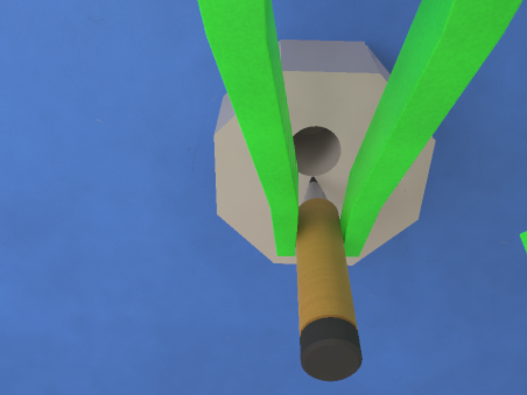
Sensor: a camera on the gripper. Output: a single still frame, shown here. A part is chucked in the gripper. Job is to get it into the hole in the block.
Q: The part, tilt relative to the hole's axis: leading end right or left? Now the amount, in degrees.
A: Right, 0.4 degrees

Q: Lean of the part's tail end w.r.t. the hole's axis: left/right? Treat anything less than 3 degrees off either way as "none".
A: none

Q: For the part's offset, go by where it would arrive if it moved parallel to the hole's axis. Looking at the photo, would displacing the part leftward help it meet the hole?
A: No

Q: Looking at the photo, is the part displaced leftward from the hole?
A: Yes

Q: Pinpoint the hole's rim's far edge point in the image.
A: x=316, y=175

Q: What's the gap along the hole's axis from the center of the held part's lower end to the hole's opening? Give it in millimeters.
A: 0.2 mm

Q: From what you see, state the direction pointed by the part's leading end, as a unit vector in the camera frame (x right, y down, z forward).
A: [0.02, -0.60, 0.80]

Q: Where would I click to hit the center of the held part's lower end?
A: x=312, y=178

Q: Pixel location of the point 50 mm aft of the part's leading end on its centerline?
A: x=320, y=256

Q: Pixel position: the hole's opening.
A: x=314, y=151

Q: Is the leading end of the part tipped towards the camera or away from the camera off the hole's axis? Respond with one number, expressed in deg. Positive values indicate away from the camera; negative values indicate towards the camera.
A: -0.8

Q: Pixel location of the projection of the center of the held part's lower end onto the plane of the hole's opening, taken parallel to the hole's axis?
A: x=312, y=177

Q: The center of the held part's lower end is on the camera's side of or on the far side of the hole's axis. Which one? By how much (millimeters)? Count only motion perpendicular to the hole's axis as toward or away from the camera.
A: Far side, 10.5 mm

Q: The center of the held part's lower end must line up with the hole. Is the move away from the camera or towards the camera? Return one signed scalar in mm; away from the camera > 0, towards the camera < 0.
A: -10.5

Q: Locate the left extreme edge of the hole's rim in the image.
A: x=287, y=155

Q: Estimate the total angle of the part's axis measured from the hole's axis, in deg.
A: 0.9 degrees

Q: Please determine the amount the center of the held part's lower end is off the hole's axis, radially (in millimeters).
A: 10.6 mm
